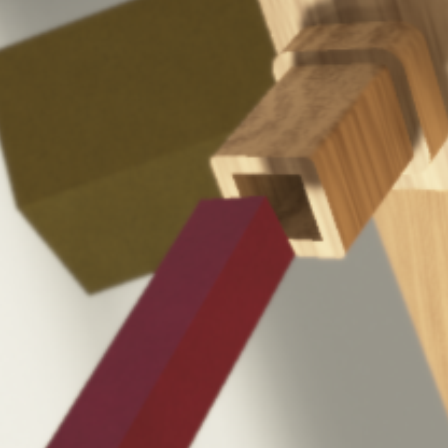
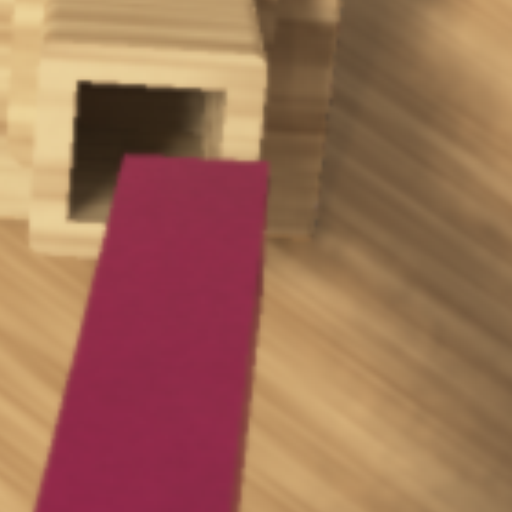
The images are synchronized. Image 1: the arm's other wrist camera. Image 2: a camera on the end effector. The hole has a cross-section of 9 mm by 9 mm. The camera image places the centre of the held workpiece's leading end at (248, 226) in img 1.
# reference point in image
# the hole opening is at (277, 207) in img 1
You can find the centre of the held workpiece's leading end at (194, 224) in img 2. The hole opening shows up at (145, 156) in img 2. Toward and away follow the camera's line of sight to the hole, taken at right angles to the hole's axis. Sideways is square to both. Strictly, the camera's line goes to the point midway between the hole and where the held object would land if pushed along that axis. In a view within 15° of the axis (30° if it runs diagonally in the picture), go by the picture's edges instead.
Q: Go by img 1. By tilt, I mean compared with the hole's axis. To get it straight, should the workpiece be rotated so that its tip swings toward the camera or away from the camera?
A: Away from the camera
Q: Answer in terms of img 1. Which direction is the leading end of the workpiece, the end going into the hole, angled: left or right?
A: left
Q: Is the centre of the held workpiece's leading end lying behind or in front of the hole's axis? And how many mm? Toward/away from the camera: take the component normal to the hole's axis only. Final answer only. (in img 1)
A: 3 mm in front
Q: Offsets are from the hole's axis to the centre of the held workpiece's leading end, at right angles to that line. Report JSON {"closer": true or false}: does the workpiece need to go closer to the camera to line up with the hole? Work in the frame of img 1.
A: {"closer": false}
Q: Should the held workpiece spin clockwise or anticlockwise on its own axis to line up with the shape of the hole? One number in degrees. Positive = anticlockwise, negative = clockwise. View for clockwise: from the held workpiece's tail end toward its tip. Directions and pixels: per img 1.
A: -3.2
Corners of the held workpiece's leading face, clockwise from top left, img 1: (200, 199), (265, 195), (296, 254), (231, 255)
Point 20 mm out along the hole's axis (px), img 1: (188, 321)
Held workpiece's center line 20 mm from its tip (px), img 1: (167, 363)
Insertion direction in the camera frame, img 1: [0.53, -0.59, 0.61]
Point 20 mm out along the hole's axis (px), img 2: (152, 285)
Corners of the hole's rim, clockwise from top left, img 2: (76, 80), (227, 90), (213, 231), (66, 221)
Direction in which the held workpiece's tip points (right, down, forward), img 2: [0.13, -0.48, 0.87]
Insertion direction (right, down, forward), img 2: [0.02, -0.44, 0.90]
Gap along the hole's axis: 7 mm
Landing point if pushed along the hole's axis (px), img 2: (190, 180)
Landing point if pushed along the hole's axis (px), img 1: (279, 186)
